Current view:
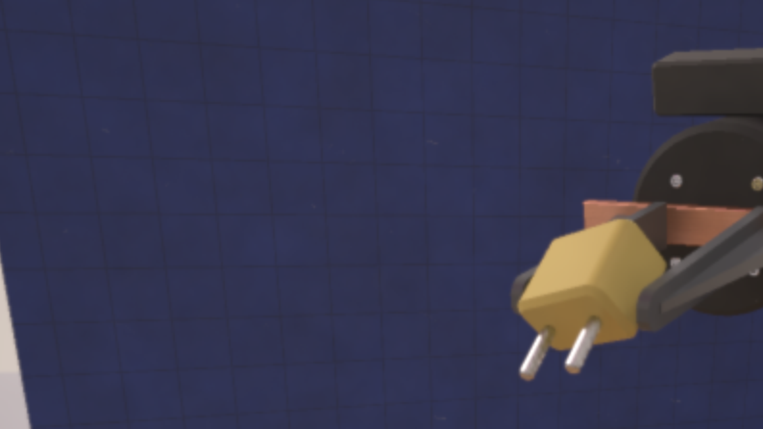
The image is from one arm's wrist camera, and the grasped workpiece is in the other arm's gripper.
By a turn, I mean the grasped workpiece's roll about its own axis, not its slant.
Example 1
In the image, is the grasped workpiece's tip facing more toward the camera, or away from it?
Toward
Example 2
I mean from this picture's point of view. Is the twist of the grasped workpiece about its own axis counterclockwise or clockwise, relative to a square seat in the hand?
Counterclockwise
